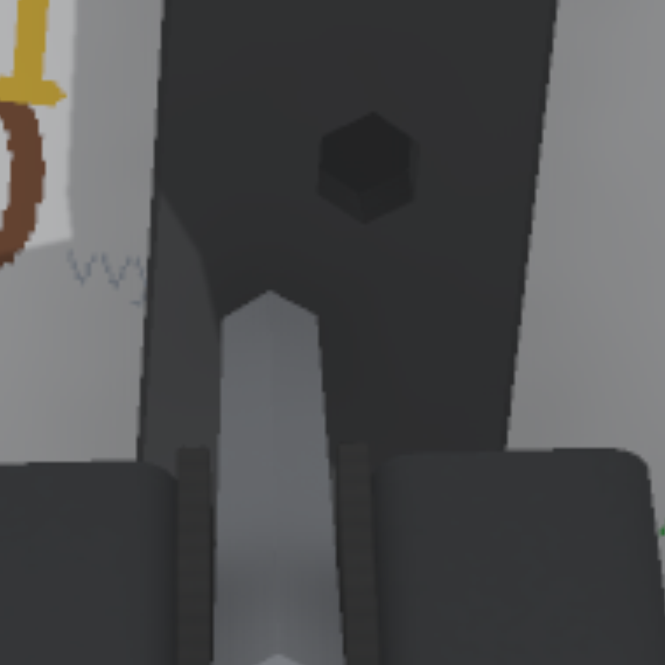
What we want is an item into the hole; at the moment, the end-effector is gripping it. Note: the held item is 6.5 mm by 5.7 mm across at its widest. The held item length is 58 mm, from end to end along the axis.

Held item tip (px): (270, 341)
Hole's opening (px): (368, 168)
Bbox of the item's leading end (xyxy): [223, 292, 317, 390]
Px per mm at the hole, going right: 16.7
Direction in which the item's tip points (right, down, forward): [0.01, -0.41, 0.91]
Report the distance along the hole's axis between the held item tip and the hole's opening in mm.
Hard to tell when looking along the axis: roughly 0 to 12 mm. A side view would settle it.
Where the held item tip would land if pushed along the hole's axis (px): (270, 336)
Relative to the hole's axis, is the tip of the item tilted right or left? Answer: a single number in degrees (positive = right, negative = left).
0.0
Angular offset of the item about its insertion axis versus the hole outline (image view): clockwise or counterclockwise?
counterclockwise
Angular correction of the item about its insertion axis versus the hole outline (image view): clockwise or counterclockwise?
clockwise
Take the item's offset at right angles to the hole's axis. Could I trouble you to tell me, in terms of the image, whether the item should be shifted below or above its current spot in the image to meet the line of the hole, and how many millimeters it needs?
Above, 10.3 mm
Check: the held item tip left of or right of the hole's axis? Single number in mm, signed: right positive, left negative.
-5.8
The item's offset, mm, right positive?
-5.8 mm
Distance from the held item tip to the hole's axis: 11.8 mm
